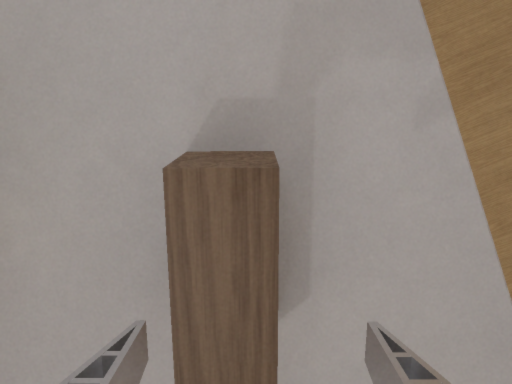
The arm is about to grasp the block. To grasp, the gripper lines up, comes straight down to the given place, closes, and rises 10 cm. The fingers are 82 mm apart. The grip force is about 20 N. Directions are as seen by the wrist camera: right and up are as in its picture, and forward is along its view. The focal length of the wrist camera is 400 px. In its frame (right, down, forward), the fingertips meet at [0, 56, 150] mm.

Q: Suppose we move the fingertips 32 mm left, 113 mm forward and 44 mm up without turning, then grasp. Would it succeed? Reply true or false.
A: false

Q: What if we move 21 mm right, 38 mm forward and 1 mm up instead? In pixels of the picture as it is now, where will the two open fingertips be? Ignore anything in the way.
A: [214, 308] and [389, 309]
